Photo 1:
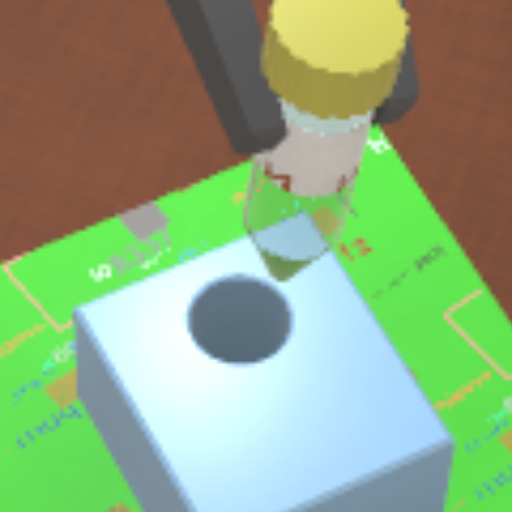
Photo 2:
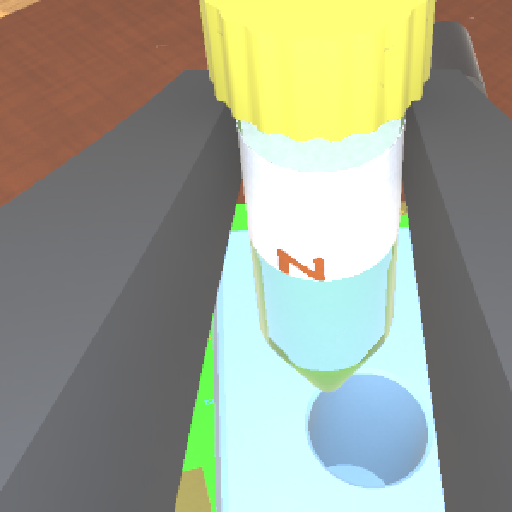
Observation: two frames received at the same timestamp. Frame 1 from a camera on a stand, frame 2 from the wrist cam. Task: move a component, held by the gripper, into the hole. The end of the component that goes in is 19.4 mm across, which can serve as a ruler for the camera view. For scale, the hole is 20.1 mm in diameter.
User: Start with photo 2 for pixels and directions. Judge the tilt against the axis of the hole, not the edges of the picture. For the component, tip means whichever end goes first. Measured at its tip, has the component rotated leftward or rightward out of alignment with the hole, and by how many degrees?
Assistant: Rightward, 6°
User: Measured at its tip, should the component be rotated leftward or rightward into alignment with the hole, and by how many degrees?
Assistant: Leftward, 6°
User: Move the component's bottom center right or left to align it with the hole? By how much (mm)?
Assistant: 8.0 mm right
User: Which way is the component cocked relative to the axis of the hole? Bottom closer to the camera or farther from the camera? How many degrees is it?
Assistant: 1° farther
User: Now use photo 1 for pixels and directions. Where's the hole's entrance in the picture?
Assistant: [240, 319]
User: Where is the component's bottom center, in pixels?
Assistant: [281, 271]
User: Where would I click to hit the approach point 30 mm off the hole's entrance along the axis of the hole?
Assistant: [243, 234]
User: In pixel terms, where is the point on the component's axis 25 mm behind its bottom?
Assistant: [298, 194]
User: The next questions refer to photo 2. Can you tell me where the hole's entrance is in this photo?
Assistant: [369, 424]
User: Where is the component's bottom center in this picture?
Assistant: [327, 378]
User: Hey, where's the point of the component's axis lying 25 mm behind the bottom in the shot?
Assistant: [325, 278]
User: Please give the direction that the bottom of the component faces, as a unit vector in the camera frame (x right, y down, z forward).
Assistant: [0.00, 0.75, 0.66]
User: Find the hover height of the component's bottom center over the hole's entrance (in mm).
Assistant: 13.1
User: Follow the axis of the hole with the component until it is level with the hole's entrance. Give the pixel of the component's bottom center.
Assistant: [320, 421]
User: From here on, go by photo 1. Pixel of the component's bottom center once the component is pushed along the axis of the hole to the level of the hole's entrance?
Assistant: [278, 307]
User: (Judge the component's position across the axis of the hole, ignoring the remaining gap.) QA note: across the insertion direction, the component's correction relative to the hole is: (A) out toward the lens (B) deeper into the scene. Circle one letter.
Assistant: A
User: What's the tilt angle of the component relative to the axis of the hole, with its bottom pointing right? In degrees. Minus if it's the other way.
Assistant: -6
